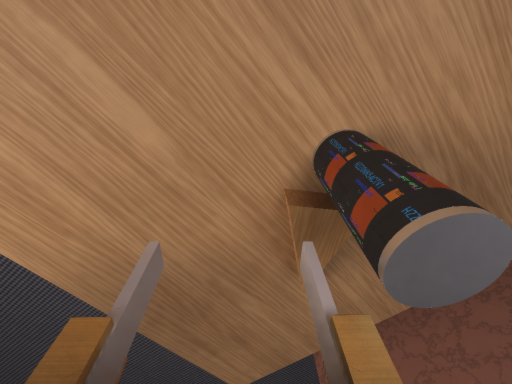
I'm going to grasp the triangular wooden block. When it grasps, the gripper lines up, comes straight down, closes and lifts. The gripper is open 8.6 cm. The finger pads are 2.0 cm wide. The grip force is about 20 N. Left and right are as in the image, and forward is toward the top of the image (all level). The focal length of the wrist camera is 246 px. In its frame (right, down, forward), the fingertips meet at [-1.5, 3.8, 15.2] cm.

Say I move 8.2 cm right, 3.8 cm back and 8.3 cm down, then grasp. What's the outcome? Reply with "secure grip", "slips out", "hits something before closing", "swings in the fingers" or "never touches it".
secure grip

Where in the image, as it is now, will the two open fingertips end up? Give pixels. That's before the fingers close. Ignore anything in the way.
[278, 225] and [363, 225]
